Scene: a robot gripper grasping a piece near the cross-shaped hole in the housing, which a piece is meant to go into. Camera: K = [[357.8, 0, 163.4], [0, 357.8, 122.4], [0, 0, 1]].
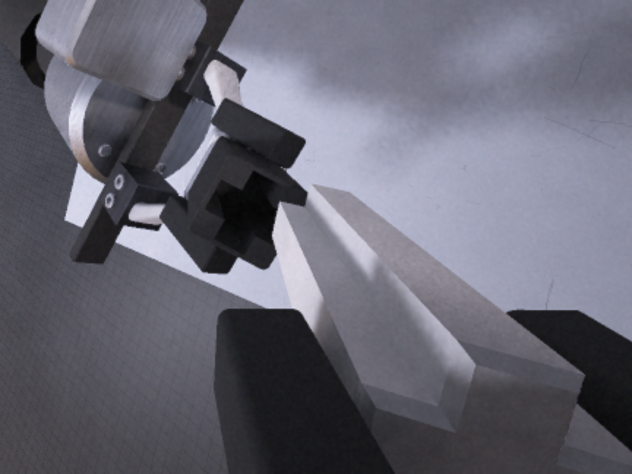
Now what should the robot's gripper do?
Swing the piece's rear end 7.6° right and 3.8° down in the image, pivoting on its leading end. Roll it 17.5° clockwise, as seen from its rear end. Shift the piece 15 mm left and 1 mm up in the image. Then slide it straight in.

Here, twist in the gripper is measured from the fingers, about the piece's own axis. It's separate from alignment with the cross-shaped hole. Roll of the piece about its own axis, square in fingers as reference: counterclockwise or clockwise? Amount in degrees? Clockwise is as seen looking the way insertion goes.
Clockwise, 9.5°

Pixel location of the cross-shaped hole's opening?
x=248, y=213

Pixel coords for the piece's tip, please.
x=319, y=227

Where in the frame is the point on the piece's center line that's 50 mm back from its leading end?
x=442, y=411

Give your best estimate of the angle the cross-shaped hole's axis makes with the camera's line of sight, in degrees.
22.9°

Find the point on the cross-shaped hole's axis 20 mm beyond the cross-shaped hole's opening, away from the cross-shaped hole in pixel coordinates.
x=266, y=253

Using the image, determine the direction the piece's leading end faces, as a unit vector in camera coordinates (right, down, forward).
[0.20, -0.05, 0.98]

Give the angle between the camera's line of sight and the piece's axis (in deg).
21.8°

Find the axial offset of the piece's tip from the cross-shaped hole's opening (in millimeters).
4 mm

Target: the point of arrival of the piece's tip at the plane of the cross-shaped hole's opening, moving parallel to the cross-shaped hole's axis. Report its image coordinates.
x=312, y=220
